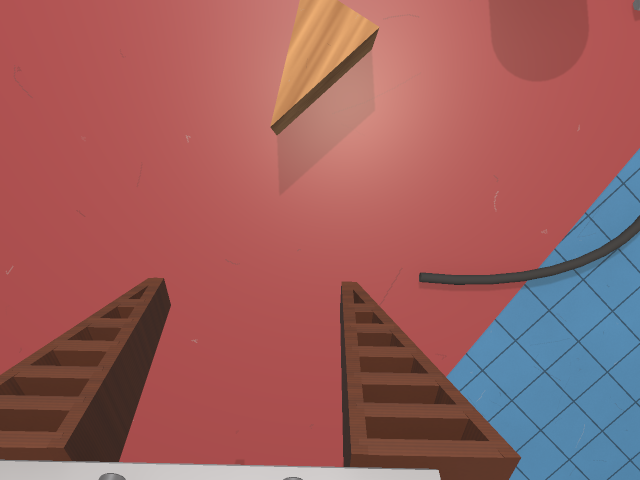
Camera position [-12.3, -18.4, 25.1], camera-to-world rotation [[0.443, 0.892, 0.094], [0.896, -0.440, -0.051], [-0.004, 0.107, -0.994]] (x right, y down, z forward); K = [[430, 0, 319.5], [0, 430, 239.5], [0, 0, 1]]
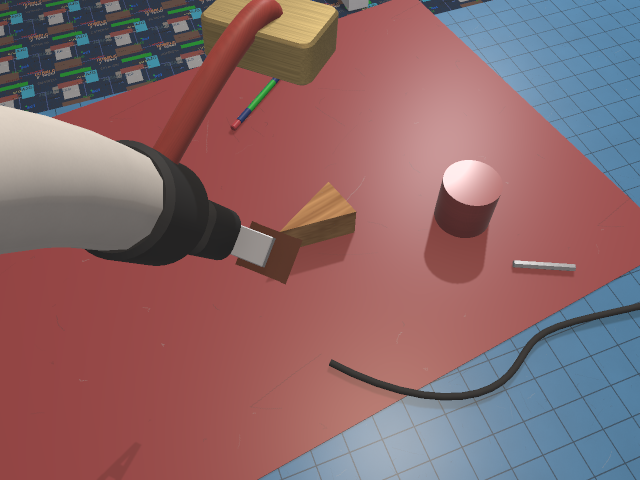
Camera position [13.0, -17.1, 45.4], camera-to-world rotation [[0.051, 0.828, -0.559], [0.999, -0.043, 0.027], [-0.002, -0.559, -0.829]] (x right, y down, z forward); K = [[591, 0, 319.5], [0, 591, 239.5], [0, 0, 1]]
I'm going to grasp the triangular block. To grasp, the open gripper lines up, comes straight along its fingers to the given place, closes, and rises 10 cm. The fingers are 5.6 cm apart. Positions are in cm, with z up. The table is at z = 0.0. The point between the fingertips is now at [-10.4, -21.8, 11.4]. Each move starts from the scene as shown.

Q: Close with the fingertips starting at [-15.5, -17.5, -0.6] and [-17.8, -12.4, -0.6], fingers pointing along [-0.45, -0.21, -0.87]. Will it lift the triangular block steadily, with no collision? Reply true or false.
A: false

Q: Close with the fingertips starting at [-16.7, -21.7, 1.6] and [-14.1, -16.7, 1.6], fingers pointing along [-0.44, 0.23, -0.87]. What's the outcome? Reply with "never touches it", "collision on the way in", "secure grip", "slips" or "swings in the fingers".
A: never touches it

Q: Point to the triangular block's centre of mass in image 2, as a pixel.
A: [321, 218]
